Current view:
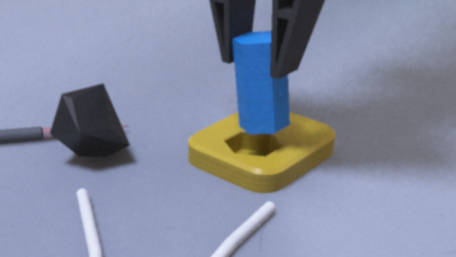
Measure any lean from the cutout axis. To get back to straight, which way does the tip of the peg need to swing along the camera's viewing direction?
Away from the camera
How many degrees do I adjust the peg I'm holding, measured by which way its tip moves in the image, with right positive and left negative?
-7°
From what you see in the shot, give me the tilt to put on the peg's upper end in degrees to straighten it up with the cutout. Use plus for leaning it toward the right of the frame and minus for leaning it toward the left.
7°
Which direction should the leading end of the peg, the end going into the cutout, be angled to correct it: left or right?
left
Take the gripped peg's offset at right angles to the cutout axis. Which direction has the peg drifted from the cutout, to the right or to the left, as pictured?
It has drifted to the right.
